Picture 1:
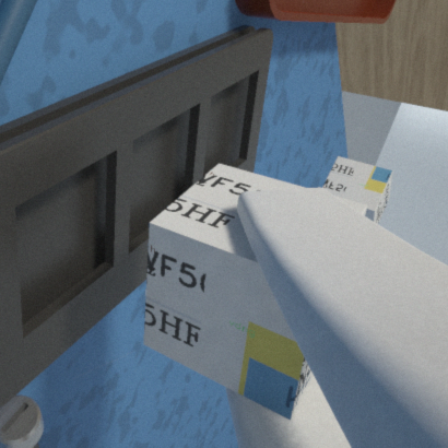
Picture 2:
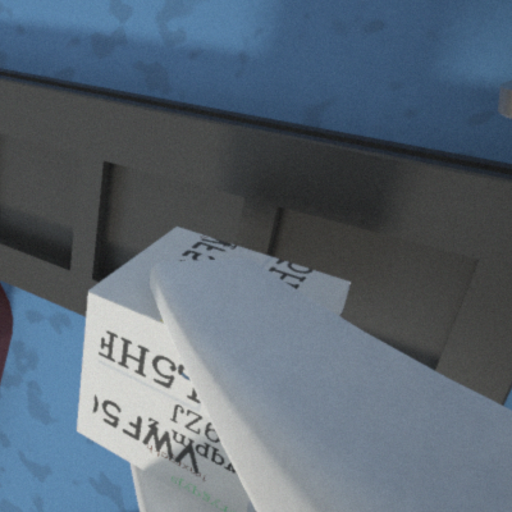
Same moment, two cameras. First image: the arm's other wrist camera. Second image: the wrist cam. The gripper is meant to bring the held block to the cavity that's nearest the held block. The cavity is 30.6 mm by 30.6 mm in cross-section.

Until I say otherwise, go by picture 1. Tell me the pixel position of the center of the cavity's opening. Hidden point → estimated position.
[71, 241]
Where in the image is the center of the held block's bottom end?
[181, 250]
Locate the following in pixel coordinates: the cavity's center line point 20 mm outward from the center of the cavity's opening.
[154, 280]
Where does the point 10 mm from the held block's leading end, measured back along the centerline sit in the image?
[228, 268]
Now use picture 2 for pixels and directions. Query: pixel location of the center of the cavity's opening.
[347, 304]
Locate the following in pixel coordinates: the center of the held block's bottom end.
[242, 321]
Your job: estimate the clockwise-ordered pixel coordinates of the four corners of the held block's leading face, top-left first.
[177, 226], [351, 281], [310, 422], [158, 352]
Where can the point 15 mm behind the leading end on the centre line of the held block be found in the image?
[204, 362]
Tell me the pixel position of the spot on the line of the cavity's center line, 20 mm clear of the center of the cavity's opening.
[315, 357]
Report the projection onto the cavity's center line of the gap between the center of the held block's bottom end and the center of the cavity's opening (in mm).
18.8
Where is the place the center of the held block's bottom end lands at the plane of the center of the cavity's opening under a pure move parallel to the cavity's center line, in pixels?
[277, 278]
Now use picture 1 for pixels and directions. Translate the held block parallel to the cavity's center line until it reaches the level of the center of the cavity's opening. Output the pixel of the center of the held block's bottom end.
[107, 219]
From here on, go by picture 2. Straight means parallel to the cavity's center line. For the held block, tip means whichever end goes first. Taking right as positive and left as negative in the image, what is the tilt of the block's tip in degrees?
2°
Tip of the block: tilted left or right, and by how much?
Right by 2°
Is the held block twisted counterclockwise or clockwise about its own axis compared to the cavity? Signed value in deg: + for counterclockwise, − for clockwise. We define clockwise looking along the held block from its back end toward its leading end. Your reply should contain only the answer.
0
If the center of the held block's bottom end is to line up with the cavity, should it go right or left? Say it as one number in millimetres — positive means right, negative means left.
12.3
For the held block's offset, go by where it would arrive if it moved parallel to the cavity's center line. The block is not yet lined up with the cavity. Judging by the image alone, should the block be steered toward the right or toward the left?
Toward the right
